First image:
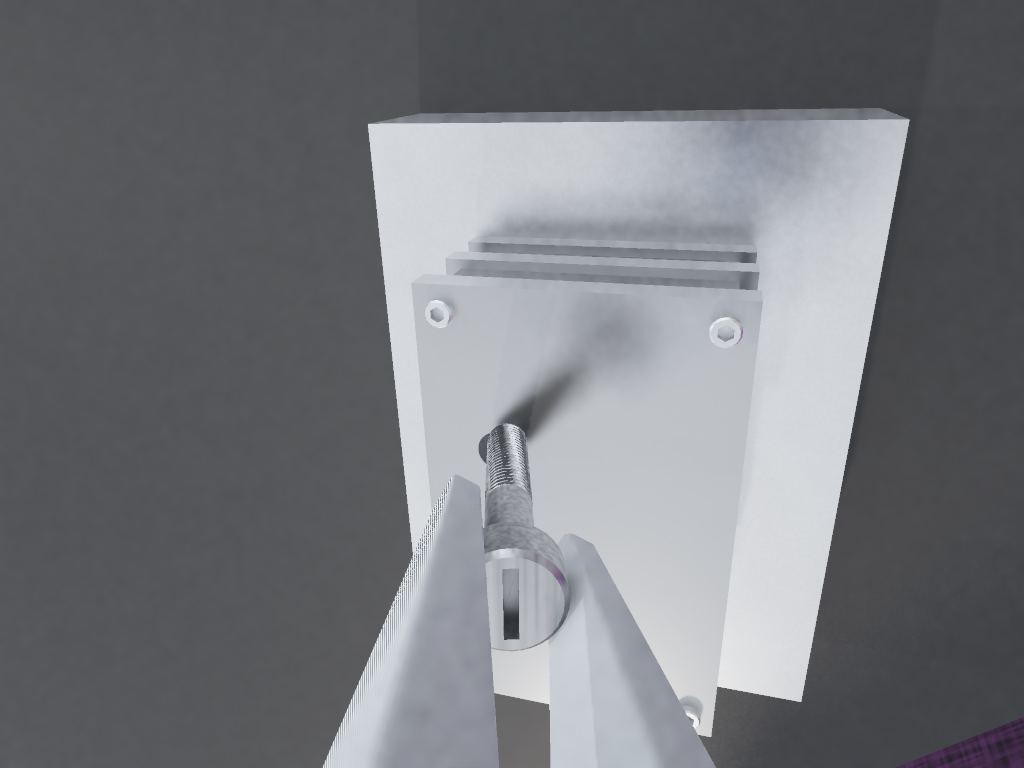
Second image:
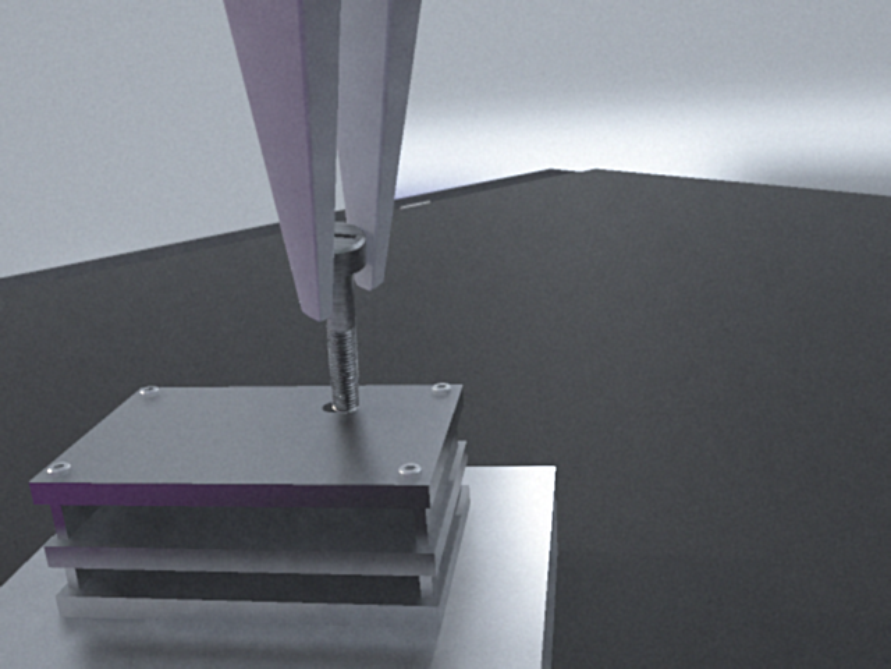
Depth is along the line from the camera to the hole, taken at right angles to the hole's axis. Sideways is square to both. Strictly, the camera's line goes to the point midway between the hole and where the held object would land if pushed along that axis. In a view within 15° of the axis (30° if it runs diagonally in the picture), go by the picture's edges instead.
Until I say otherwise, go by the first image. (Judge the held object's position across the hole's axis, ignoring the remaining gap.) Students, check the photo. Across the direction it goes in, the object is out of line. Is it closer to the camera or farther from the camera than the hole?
Closer
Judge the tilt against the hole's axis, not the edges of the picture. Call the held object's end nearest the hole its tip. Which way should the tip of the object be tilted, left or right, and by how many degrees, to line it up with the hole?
Right, 11.2 degrees
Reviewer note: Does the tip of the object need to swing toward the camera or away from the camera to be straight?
The tip needs to swing 14.3° toward the camera.
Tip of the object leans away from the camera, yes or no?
Yes
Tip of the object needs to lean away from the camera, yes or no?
No
